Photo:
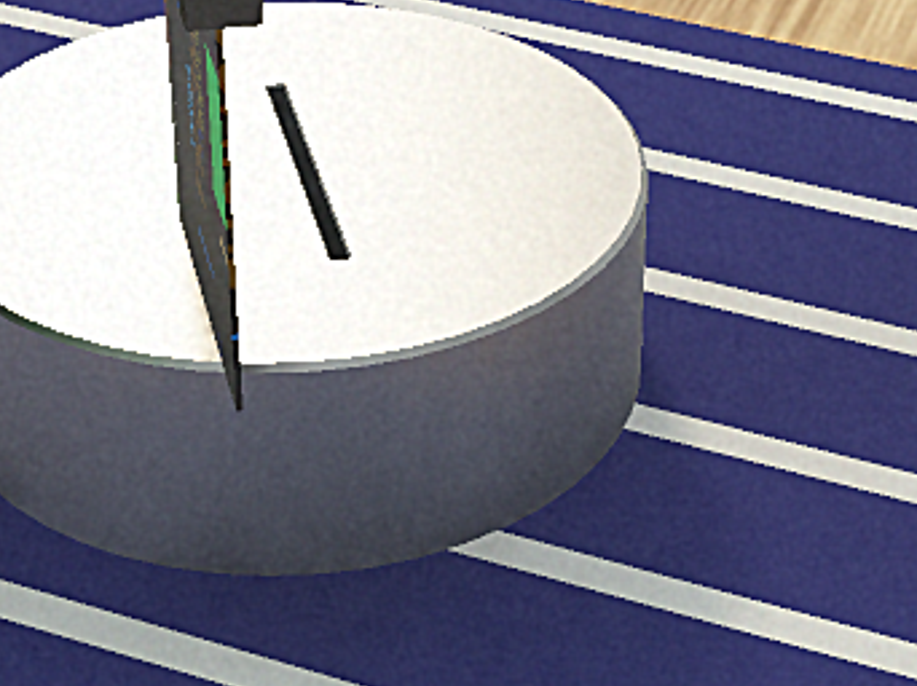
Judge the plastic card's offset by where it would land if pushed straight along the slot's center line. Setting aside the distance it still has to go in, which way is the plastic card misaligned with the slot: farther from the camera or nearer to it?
Nearer

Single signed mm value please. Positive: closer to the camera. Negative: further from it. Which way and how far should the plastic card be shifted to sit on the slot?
-40

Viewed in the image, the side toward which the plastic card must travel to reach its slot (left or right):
Right
